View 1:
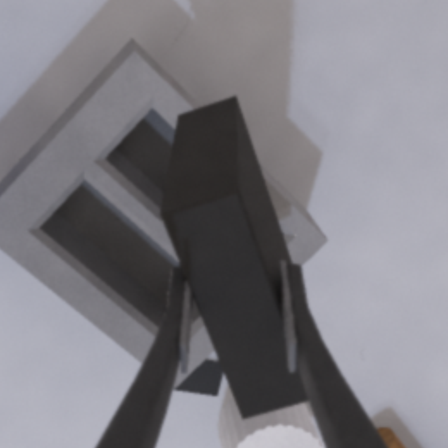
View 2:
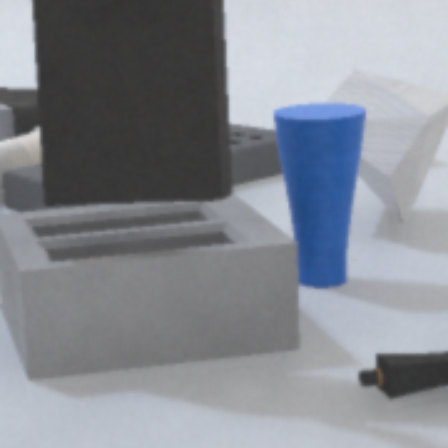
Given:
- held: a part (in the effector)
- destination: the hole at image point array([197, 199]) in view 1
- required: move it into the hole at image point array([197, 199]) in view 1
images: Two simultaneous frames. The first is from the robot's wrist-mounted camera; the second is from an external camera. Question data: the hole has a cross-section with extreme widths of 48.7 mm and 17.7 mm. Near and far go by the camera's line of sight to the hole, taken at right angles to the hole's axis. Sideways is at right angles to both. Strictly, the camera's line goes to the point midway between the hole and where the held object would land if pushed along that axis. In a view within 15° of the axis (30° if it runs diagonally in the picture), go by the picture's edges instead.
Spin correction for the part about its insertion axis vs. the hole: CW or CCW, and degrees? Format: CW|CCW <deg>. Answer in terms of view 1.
CCW 26

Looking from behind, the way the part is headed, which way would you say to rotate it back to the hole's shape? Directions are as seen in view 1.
Counterclockwise.

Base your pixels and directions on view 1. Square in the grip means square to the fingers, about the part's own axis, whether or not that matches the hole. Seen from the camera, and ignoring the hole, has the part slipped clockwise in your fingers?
No

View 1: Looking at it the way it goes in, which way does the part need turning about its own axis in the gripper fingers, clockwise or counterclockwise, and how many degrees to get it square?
18° clockwise

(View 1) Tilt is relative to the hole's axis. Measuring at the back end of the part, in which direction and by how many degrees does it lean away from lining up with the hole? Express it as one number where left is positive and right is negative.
+8°

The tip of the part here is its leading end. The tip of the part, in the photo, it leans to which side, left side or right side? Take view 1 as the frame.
right

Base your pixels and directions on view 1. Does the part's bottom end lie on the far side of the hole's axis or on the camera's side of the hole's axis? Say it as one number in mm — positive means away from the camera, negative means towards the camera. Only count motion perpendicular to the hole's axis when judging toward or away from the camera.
-2.0

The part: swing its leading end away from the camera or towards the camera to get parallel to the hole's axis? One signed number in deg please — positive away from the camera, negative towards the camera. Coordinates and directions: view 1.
2

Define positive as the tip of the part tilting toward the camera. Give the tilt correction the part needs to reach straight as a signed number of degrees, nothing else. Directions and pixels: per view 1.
-2
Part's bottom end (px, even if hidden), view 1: (237, 191)
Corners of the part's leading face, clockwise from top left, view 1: (181, 115), (234, 97), (289, 261), (240, 276)
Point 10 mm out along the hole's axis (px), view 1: (201, 210)
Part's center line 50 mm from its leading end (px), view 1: (240, 282)
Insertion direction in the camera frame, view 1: [-0.12, -0.39, 0.91]
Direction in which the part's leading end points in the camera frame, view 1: [0.00, -0.47, 0.88]
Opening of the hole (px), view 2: (141, 241)
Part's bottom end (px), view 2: (138, 200)
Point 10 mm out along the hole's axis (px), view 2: (139, 204)
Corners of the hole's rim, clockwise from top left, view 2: (44, 242), (222, 224), (241, 240), (54, 259)
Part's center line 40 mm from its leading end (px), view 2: (129, 40)
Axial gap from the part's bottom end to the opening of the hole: 13.4 mm
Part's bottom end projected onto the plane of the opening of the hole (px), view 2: (140, 252)
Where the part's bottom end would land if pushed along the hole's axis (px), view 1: (230, 177)

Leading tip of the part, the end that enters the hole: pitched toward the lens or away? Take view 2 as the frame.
Toward the lens

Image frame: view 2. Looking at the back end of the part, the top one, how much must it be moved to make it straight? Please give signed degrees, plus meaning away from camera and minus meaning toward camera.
-9°
